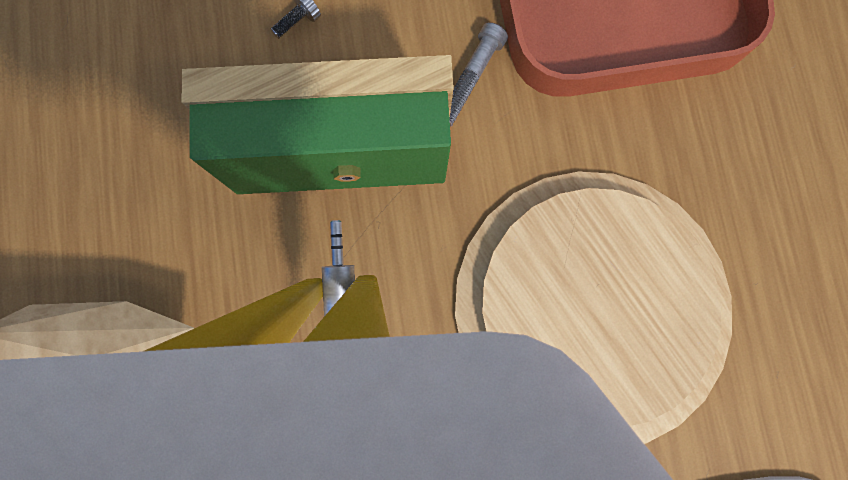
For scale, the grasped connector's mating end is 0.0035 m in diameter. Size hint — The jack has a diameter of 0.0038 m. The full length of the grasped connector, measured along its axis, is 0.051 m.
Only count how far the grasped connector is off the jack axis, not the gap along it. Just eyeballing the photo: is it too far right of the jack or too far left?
It's too far left.
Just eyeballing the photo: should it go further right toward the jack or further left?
It should go further right.
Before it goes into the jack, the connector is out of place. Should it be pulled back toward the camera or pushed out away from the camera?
Pushed out
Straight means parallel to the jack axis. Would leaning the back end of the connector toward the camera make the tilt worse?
No
